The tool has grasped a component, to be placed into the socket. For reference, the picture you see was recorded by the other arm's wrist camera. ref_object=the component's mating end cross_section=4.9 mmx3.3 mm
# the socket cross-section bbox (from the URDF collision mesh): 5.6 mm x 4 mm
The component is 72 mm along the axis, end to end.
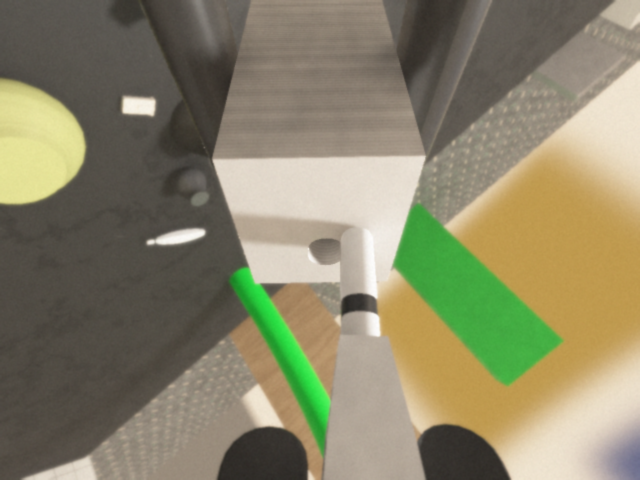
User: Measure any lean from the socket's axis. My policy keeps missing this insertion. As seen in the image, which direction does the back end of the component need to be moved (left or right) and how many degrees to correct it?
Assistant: Right, 2 degrees
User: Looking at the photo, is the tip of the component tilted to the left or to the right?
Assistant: To the right.
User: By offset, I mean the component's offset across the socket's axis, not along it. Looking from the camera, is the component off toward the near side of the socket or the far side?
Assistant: Near side
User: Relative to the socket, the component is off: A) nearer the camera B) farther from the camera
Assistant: A
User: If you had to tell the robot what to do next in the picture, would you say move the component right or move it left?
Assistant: I'd say move it left.
